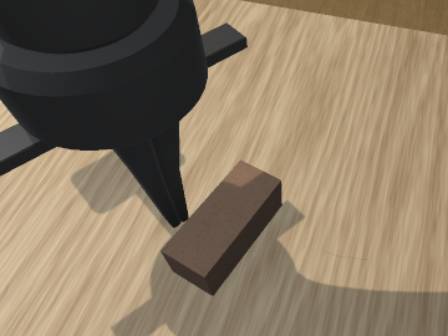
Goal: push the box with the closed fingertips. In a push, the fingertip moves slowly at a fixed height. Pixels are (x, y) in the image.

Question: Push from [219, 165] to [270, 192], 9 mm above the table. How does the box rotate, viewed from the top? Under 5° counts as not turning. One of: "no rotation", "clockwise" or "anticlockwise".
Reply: clockwise
